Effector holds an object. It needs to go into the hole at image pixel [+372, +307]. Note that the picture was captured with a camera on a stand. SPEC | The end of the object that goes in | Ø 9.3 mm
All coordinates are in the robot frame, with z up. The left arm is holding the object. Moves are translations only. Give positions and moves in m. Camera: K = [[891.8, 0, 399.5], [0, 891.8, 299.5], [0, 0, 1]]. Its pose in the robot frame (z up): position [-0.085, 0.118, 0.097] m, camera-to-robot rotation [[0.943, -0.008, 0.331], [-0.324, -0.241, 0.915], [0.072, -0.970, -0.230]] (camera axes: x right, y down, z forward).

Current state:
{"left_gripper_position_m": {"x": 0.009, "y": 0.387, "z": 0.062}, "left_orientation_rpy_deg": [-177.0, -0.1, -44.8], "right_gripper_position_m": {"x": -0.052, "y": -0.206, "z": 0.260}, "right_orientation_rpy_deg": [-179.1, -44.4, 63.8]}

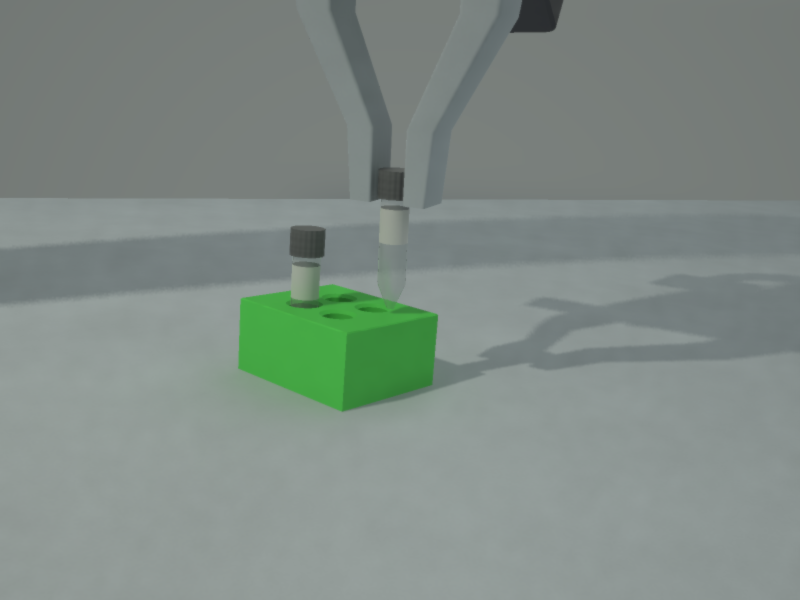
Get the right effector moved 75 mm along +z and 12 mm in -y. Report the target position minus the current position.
{"x": 0.000, "y": -0.012, "z": 0.075}
